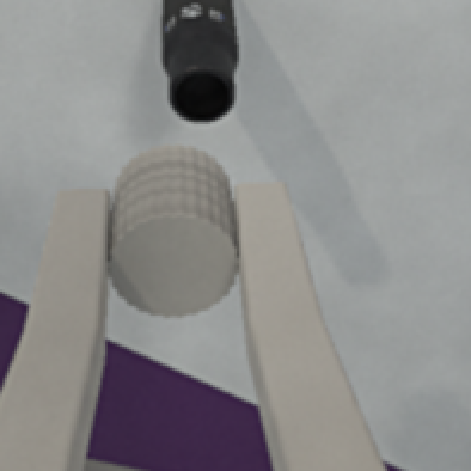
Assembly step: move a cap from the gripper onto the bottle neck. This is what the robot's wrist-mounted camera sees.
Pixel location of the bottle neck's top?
[202, 96]

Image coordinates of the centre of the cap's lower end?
[172, 193]

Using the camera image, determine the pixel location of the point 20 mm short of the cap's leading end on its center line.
[173, 266]

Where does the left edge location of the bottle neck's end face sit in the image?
[168, 97]

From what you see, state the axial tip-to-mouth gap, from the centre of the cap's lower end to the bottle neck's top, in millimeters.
33.4 mm

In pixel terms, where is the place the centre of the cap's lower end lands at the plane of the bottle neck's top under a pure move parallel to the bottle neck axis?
[173, 97]

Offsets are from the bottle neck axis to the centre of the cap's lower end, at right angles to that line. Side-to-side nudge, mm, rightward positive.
6.6 mm

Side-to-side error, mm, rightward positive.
-6.6 mm

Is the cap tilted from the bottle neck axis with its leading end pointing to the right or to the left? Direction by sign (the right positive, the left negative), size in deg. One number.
-0.9

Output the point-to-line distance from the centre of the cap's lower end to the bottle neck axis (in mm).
6.6 mm
